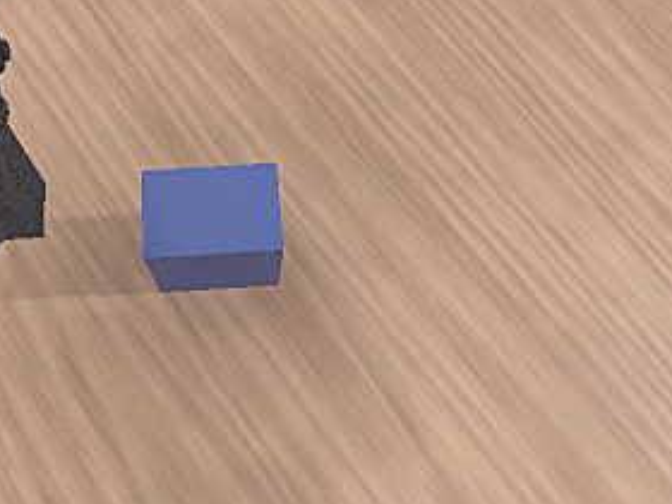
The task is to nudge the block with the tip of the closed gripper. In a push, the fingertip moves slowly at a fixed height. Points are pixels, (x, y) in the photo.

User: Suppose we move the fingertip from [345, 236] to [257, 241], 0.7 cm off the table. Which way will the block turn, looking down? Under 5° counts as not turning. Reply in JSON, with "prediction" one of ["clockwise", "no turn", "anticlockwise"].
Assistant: {"prediction": "no turn"}

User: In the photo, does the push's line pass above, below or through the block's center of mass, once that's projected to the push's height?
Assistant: Through it

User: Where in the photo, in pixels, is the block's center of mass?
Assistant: [214, 232]

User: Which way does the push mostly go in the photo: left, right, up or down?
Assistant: left
